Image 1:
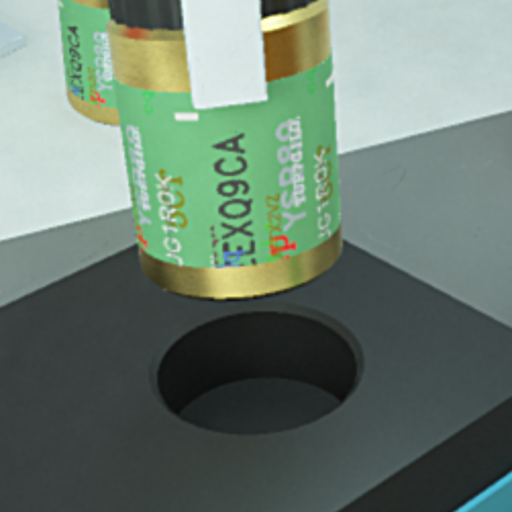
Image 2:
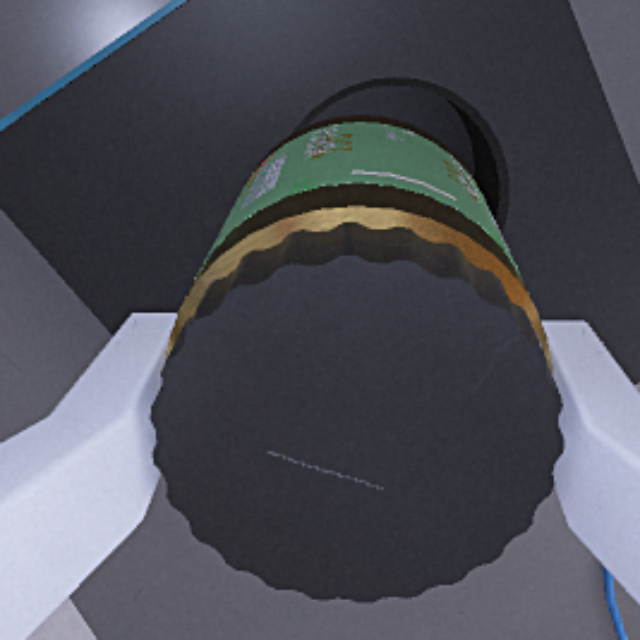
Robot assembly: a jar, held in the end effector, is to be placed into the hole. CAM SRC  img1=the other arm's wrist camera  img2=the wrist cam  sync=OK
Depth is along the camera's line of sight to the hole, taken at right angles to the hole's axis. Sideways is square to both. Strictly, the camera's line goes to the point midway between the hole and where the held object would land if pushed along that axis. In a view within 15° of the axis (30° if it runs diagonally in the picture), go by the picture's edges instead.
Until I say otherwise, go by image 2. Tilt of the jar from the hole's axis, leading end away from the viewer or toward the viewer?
away

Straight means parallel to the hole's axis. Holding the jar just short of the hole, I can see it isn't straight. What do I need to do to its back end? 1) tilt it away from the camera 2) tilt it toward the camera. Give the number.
1

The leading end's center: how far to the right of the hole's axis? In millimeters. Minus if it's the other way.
-9.9

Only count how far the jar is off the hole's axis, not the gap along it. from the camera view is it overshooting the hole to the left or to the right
to the left

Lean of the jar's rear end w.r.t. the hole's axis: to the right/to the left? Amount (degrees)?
7° left

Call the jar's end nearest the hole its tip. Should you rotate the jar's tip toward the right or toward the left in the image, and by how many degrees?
Toward the left, 7°
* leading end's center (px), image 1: (241, 258)
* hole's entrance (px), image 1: (255, 363)
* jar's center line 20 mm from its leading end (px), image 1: (234, 187)
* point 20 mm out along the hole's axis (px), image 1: (250, 302)
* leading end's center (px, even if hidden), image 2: (361, 245)
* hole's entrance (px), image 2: (391, 206)
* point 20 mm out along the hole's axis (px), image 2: (406, 232)
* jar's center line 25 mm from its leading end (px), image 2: (360, 289)
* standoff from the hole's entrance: 26.9 mm
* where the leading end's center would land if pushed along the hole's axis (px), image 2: (347, 209)
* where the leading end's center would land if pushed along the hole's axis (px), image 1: (248, 340)

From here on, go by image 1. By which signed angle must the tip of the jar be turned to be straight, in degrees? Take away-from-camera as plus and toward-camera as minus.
+8°
